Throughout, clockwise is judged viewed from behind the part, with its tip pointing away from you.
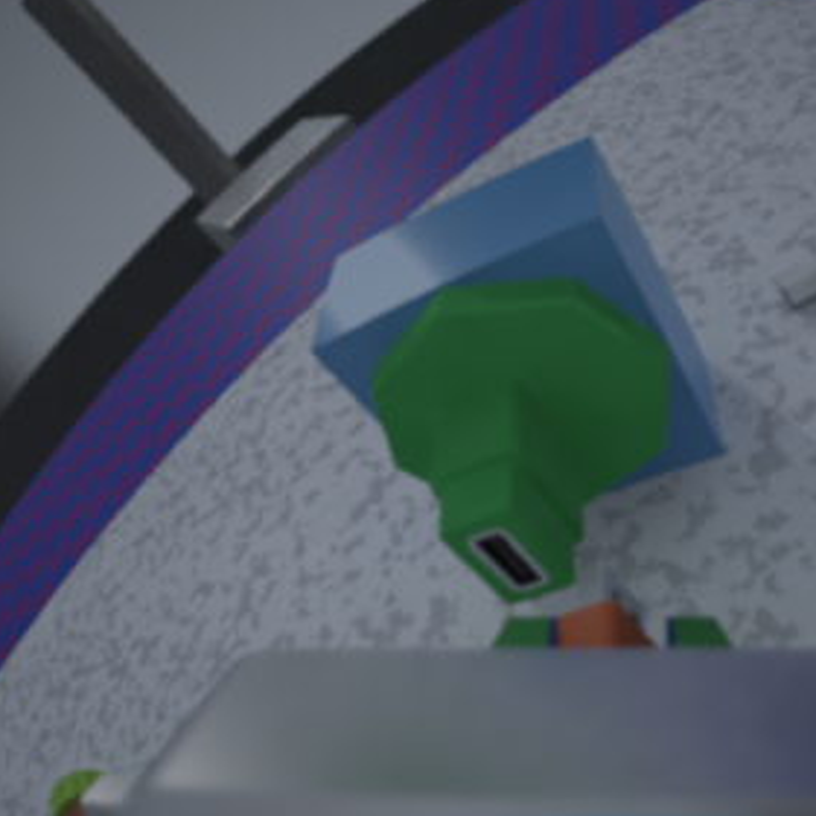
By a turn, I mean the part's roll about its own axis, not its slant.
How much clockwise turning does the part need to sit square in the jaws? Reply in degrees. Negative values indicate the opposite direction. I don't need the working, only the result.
29
